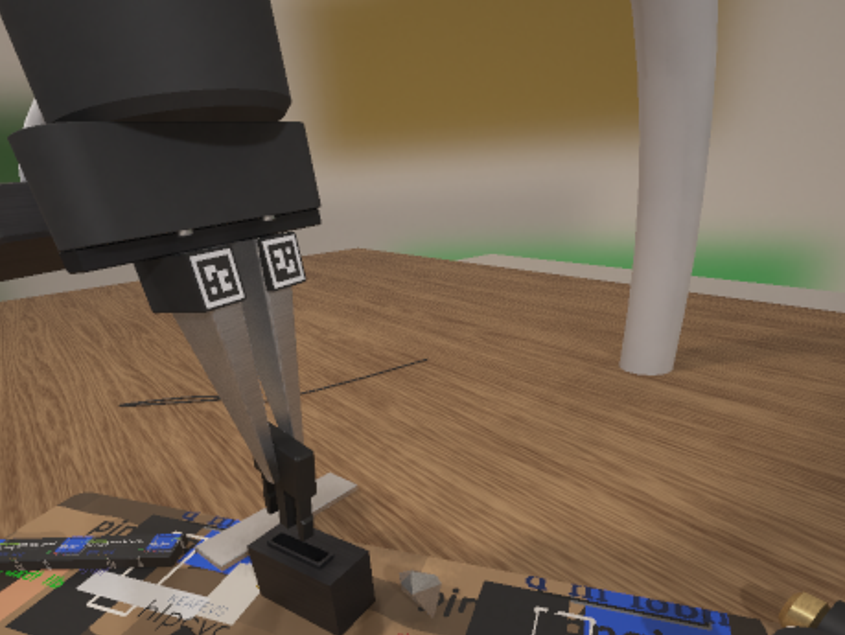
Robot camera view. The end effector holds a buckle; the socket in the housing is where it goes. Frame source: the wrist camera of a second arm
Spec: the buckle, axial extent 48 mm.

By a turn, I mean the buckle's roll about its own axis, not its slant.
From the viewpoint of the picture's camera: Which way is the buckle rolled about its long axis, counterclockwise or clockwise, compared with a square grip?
Clockwise
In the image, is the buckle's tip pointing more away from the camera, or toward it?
Away
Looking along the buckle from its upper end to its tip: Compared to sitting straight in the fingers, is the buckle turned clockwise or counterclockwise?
Clockwise
